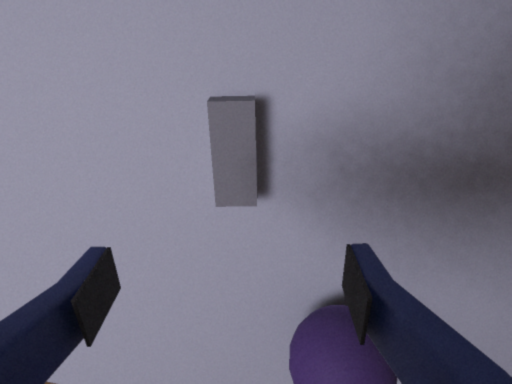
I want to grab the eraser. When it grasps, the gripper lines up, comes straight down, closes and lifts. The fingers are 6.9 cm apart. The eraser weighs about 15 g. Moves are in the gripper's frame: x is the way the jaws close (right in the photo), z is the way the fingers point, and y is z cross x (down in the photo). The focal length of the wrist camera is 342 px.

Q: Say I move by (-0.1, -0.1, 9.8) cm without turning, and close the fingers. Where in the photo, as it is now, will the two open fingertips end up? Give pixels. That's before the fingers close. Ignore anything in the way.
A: (179, 153) and (302, 151)

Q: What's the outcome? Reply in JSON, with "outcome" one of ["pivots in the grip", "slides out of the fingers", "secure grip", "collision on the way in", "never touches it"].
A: {"outcome": "secure grip"}

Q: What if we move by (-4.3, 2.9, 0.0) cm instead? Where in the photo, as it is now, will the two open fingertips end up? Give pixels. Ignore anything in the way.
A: (10, 336) and (210, 334)

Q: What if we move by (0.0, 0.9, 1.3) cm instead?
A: (135, 263) and (331, 261)

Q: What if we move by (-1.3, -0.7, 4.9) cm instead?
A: (124, 181) and (287, 179)

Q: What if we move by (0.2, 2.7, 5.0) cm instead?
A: (172, 244) and (319, 242)
